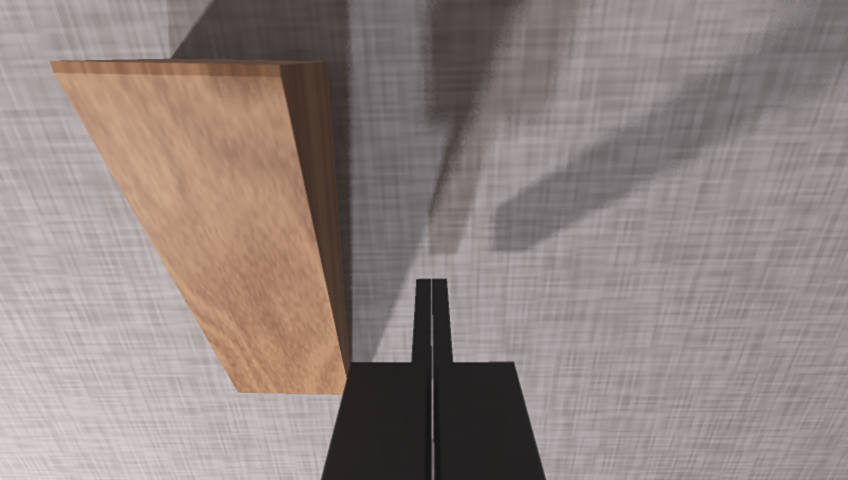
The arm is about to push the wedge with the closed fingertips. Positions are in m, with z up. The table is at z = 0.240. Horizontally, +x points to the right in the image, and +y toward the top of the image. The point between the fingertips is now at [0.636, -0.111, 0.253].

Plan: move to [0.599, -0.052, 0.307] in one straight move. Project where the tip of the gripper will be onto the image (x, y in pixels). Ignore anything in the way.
[111, 107]

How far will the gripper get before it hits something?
All the way

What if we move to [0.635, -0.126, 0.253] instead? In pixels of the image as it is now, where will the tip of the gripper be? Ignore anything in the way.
[425, 339]

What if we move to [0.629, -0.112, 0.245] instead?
[406, 287]
